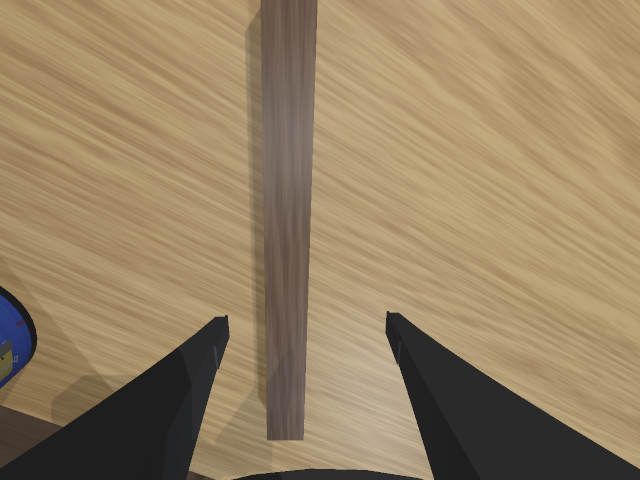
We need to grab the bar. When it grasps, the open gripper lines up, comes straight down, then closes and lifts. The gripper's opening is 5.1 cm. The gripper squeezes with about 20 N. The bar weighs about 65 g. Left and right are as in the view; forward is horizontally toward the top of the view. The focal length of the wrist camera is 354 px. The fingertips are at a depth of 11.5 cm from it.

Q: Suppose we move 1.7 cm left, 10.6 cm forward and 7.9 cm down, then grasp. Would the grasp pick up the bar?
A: Yes
